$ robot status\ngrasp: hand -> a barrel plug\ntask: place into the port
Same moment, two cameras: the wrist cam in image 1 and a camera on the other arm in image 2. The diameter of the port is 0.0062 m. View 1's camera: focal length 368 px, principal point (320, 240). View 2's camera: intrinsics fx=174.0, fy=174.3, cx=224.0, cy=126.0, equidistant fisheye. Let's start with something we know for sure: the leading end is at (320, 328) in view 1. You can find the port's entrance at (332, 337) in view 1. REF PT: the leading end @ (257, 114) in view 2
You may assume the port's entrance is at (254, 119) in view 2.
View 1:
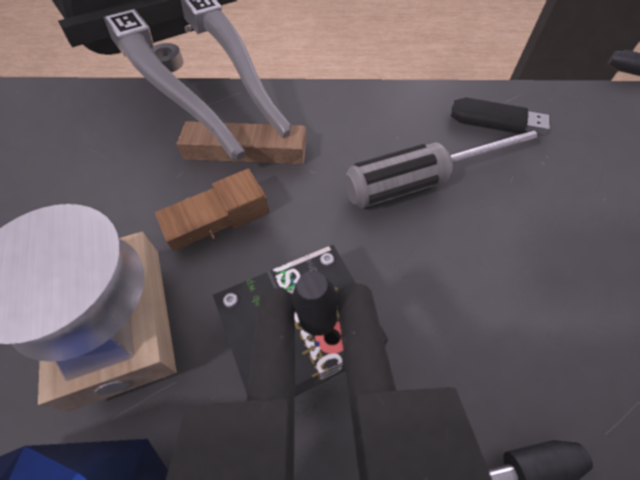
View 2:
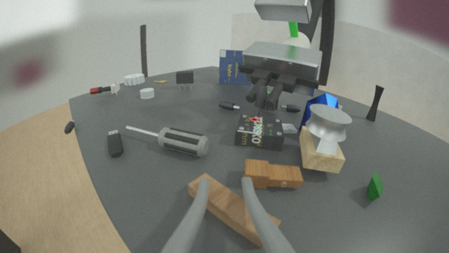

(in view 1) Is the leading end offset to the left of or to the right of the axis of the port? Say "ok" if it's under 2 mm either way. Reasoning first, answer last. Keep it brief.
Leading end at (320, 328), port at (332, 337)
Gap along the axis ≈ 7.5 mm
Pushed straight in, it lands at (320, 335)
Its miss has a component of 11.6 px left
Scale that way ≈ 2.84 px/mm
Offset = 11.6 / 2.84 = 4.1 mm
=> left
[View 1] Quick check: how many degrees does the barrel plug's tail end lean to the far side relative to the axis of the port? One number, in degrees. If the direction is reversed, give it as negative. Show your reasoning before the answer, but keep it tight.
If it were straight, the barrel plug would be seen about 19° from end-on
It's seen about 19° from end-on
Its tail end leans 19 - 19 = 0°
=> 0
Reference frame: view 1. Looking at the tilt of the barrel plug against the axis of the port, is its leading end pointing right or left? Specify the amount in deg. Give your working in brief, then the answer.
Leading end at (320, 328)
30 mm back along its center line: (313, 291)
If it were straight, that would be at (318, 291)
The difference has a component of 5.5 px left
At about 3.75 px/mm, that's 5.5 / 3.75 = 1.5 mm
Its tail end leans asin(1.5 / 30) = 3° that way, so its leading end points right
=> right, 3°
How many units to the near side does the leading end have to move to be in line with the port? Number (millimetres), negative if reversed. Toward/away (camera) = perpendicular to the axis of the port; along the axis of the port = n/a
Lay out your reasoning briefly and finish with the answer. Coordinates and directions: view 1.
View 1: leading end at (320, 328), port at (332, 337)
View 2: leading end at (257, 114), port at (254, 119)
Let g be the gap along the axis, d the offset away from view 1's camera, and s the offset to the right in view 1
s ≈ -4.1 mm
In view 1 it looks 2.6 mm out along the axis: 0.3 g + 0.95 d + 0.05 s = 2.6
In view 2 it looks 5.9 mm out along the axis: 0.91 g - 0.37 d + 0.18 s = 5.9
Solving: g = 7.5 mm, d = 0.6 mm
=> 0.6
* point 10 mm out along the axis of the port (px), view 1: (332, 327)
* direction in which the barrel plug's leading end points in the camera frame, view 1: [0.06, 0.53, 0.85]
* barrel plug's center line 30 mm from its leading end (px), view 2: (262, 90)
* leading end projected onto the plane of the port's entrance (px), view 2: (257, 120)
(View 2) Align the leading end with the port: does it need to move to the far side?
yes
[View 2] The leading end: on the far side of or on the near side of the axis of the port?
near side
